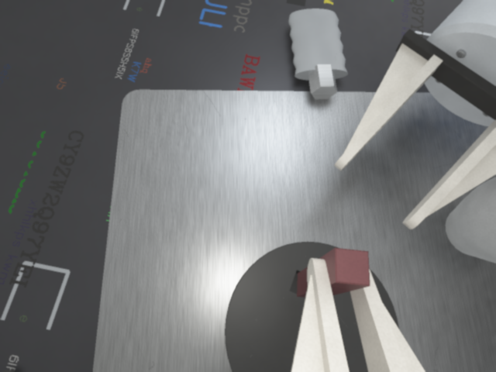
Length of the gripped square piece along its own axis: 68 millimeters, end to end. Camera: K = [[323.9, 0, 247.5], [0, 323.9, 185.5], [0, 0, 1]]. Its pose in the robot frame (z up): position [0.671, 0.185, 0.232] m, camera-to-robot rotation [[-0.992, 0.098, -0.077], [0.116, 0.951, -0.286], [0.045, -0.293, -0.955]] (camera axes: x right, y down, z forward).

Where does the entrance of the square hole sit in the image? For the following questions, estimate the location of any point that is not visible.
(303, 284)
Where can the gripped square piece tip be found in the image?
(308, 286)
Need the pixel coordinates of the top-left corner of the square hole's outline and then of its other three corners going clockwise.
(296, 269), (317, 278), (310, 299), (289, 290)
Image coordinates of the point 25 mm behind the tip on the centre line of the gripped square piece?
(320, 280)
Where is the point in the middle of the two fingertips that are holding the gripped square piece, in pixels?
(335, 264)
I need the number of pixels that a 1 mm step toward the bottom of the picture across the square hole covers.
1.7
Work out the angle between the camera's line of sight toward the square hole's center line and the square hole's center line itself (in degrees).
12
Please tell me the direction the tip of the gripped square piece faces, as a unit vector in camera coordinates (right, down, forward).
[-0.06, 0.39, 0.92]
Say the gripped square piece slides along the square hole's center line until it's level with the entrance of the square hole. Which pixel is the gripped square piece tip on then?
(299, 286)
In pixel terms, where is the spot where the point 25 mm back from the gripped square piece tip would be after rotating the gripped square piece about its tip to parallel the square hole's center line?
(319, 286)
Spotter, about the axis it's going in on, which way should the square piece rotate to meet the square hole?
Clockwise
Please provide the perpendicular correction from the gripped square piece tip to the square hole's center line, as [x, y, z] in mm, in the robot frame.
[-2.6, -0.5, 0.0]
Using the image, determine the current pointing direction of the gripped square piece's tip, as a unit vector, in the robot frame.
[0.03, 0.10, -0.99]
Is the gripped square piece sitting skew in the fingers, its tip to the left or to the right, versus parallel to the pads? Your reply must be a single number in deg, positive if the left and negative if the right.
0
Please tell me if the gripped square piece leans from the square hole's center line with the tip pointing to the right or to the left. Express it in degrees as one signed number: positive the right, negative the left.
-1
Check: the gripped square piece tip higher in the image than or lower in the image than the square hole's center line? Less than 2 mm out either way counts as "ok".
ok
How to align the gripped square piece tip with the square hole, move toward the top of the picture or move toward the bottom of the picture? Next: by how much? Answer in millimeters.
0.8 mm up
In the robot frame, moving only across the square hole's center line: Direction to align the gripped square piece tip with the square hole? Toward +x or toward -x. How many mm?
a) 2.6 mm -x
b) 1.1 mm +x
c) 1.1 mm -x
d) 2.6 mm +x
a
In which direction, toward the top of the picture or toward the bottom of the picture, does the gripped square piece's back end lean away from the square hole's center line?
up
